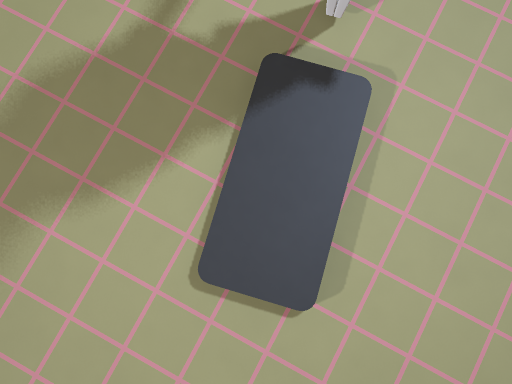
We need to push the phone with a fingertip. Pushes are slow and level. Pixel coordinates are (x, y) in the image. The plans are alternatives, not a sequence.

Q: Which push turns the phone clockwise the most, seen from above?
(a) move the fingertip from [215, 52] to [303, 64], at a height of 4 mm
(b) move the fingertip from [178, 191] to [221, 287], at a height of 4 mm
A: (a)

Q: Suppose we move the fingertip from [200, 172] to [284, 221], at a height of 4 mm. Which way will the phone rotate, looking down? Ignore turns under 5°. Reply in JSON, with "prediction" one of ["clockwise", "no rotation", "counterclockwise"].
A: {"prediction": "counterclockwise"}

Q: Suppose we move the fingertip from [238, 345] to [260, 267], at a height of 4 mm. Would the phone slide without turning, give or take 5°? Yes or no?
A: Yes

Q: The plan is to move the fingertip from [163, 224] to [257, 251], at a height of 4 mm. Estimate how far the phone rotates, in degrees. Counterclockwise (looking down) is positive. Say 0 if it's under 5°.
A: 20

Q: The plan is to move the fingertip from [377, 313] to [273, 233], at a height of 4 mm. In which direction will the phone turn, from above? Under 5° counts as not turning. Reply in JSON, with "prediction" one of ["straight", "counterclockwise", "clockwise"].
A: {"prediction": "clockwise"}

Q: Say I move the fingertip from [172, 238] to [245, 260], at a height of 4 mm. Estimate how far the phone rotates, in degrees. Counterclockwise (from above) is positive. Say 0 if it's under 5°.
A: 17

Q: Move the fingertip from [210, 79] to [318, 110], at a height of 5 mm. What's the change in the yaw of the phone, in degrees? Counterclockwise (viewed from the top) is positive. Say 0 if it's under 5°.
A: -27

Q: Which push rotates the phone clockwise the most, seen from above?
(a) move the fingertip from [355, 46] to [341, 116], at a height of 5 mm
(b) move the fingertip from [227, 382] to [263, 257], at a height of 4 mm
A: (a)

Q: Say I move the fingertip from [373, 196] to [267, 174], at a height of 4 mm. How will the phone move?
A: It slides along with almost no turn.

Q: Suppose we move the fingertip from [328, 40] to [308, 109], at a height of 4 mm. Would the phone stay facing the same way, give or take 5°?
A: Yes.

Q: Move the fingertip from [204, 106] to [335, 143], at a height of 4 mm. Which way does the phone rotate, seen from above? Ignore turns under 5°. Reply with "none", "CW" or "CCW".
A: CW

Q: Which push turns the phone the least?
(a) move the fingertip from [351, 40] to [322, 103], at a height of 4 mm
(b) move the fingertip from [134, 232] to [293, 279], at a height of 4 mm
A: (a)

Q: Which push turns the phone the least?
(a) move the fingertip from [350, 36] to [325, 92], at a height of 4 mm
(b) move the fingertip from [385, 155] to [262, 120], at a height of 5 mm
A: (a)
